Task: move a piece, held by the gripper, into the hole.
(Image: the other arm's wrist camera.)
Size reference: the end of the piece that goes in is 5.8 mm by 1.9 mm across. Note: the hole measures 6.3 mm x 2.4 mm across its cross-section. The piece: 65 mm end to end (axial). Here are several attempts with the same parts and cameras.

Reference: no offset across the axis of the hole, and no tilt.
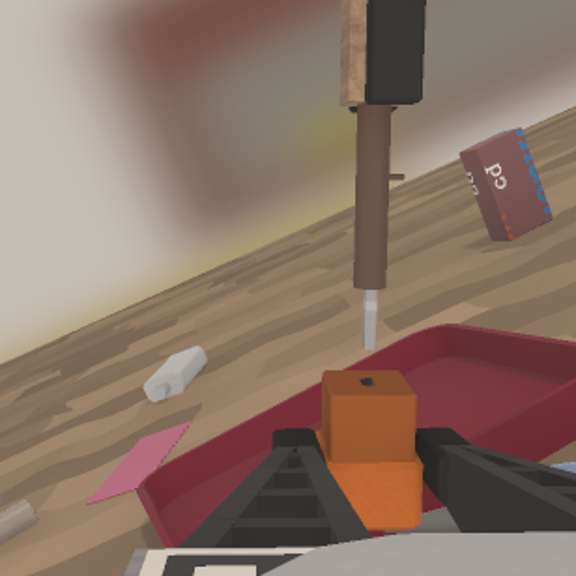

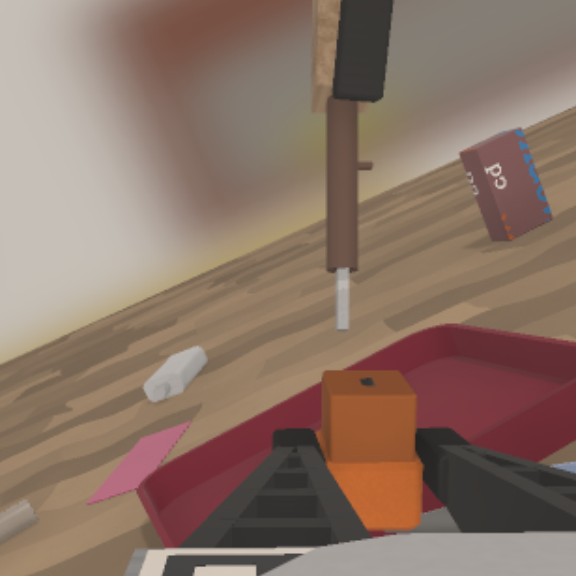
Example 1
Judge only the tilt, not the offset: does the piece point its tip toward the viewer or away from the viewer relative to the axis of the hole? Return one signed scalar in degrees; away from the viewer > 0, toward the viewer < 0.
-15.7

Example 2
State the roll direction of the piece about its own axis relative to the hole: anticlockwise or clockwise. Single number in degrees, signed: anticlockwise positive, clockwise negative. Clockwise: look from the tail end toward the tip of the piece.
0.0

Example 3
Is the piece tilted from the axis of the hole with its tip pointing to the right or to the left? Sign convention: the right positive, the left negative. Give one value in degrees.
1.1

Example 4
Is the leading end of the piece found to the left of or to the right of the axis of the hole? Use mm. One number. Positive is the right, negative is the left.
-4.7

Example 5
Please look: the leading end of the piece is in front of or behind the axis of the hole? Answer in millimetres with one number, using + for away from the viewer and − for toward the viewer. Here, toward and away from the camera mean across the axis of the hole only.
-0.6
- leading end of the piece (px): (341, 330)
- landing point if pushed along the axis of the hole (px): (340, 382)

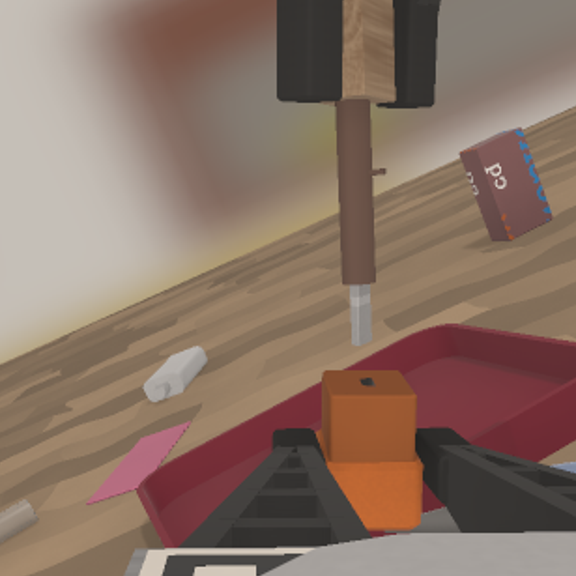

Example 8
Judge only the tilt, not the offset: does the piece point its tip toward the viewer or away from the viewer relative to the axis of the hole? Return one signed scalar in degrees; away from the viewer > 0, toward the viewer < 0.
-2.4

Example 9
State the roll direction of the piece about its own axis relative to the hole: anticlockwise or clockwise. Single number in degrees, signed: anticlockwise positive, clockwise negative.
-29.2

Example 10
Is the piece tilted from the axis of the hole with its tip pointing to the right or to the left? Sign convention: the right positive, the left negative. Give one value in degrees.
3.3

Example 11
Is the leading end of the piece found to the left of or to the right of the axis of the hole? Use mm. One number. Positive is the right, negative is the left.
-1.2

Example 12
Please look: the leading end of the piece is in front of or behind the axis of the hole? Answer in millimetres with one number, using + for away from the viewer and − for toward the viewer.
-0.3
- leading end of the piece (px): (361, 343)
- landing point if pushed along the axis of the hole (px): (360, 382)

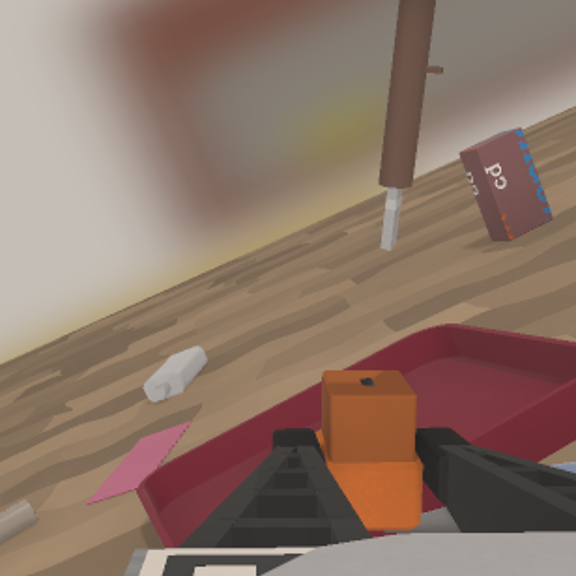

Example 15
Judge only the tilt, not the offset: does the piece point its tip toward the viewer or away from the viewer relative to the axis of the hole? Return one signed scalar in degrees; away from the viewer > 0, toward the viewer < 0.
7.9

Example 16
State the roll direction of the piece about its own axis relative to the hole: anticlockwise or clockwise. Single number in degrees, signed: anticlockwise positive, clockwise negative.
-18.4

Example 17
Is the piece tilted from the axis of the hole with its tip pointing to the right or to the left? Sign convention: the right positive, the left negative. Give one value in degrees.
-4.9

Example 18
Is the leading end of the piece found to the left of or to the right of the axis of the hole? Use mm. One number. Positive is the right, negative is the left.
2.9

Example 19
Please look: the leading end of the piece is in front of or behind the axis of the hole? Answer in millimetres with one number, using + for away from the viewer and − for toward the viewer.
1.0
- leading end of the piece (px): (387, 246)
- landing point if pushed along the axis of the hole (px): (383, 381)

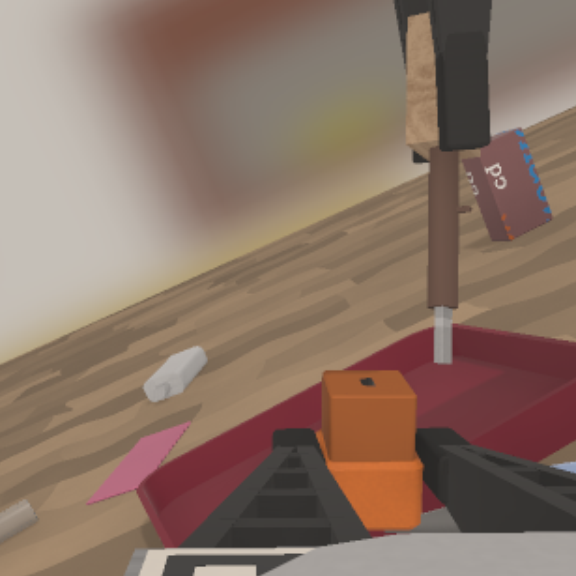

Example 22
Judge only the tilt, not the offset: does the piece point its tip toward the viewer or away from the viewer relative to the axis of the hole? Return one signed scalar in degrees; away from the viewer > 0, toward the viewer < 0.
-15.7

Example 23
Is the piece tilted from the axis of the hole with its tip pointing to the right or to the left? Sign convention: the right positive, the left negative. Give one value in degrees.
1.4

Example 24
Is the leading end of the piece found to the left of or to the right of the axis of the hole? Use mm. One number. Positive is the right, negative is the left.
13.5

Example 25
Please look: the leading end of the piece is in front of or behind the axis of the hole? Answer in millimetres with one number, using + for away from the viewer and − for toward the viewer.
13.8
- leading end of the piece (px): (442, 363)
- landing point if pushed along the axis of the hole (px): (442, 367)

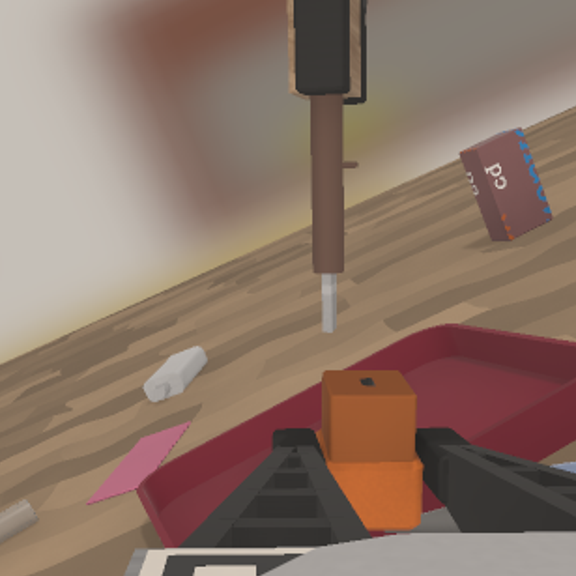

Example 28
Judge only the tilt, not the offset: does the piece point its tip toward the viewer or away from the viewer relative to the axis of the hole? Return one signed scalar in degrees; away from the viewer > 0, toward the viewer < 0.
-0.8

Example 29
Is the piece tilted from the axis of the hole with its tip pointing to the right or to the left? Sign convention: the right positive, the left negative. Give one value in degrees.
1.6

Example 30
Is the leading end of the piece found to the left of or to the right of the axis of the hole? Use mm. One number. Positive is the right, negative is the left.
-7.0

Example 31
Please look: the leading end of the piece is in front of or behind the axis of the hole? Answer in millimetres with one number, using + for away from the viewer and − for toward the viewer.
5.0
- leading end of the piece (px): (329, 330)
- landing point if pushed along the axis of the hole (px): (328, 374)

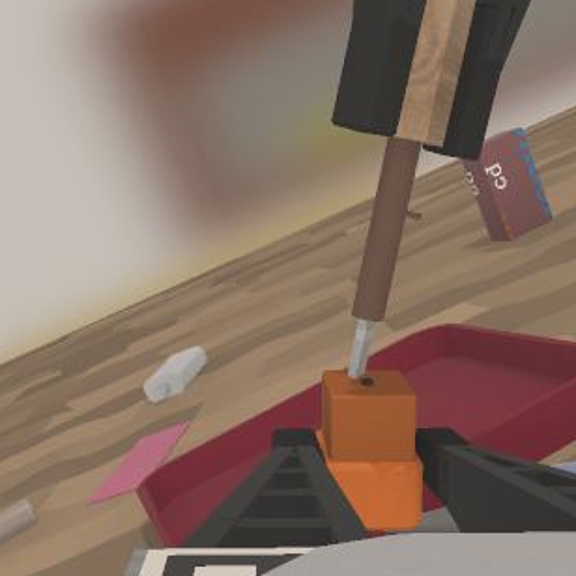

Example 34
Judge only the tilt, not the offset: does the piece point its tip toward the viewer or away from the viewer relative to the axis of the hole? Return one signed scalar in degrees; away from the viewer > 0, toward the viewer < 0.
0.3

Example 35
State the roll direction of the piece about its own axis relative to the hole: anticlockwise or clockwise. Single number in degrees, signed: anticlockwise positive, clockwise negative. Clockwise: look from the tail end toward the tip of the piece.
-23.6

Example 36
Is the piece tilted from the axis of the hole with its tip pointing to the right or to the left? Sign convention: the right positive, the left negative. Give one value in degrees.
-10.3

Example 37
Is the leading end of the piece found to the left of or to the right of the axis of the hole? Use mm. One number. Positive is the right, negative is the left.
-2.1

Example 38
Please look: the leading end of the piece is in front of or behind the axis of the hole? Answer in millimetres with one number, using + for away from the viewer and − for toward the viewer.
-0.3
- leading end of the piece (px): (355, 374)
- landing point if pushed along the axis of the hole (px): (355, 382)

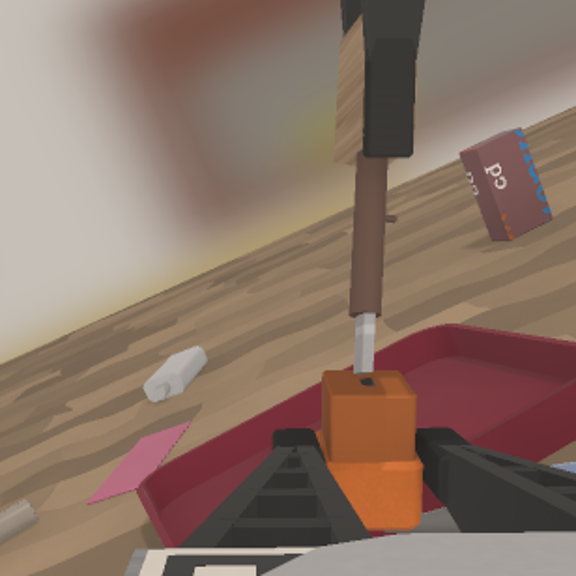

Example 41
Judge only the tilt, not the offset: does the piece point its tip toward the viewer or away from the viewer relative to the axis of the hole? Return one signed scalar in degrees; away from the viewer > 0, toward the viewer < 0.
-20.6

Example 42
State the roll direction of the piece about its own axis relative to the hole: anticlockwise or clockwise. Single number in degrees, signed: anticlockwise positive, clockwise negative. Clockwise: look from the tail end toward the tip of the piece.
14.1

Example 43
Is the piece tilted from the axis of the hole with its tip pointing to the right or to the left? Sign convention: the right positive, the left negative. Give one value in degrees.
-1.2

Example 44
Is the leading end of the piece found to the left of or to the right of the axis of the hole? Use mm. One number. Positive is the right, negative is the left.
-0.9

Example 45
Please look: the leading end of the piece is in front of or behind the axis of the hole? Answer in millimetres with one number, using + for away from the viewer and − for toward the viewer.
1.9
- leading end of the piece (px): (362, 373)
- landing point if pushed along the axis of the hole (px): (362, 379)
